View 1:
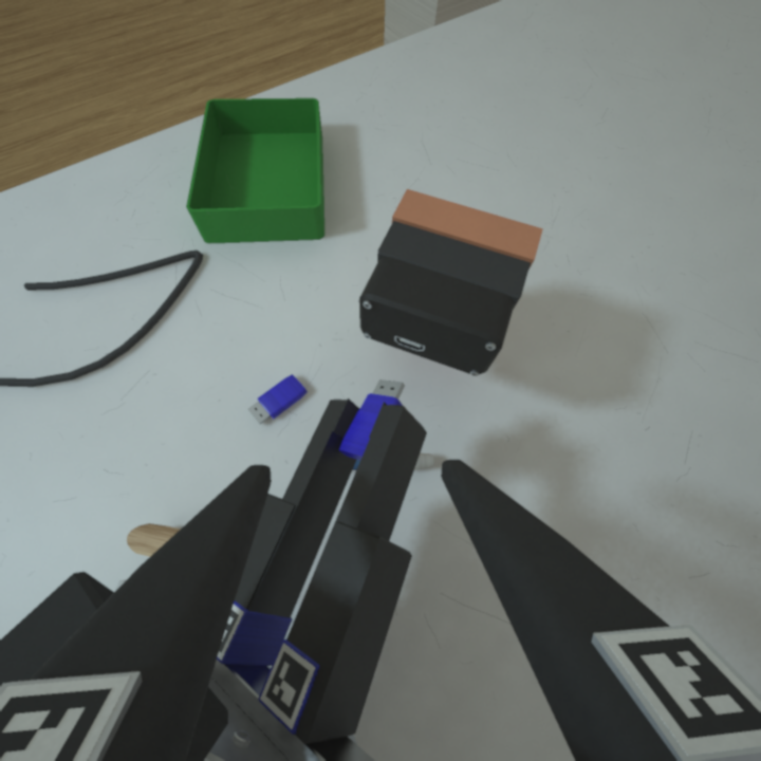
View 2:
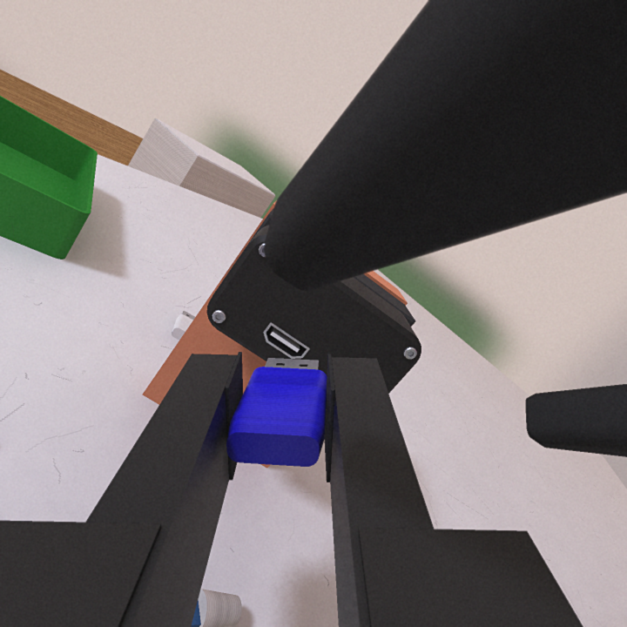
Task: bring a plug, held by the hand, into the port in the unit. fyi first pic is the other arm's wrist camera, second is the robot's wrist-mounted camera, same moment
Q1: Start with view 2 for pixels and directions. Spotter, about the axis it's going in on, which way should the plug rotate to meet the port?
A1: Clockwise
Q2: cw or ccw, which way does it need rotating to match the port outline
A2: cw
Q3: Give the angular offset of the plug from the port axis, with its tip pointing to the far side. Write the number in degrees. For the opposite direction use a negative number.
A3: 2
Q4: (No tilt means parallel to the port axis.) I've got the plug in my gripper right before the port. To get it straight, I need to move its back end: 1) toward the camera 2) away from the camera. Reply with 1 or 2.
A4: 2
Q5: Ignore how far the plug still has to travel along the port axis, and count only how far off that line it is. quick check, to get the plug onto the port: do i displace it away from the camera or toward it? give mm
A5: away from the camera, 4.9 mm
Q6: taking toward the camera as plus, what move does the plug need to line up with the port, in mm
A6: -4.9 mm
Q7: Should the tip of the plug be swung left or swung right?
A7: It should be swung left.
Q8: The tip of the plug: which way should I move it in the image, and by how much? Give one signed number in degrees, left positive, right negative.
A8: 4°
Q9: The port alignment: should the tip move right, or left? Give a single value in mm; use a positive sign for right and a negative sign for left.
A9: -3.4
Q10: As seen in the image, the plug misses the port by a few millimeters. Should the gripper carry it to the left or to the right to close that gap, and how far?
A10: To the left, 3.4 mm
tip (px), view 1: (393, 383)
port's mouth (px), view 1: (409, 344)
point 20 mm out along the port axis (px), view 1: (396, 376)
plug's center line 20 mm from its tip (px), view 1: (374, 419)
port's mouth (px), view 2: (284, 343)
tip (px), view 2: (293, 366)
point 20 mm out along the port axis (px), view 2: (280, 369)
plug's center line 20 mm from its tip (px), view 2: (284, 401)
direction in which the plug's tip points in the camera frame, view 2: [0.06, -0.29, 0.96]
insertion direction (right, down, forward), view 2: [-0.01, -0.33, 0.94]
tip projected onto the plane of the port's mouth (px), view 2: (296, 330)
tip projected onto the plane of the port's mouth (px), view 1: (411, 338)
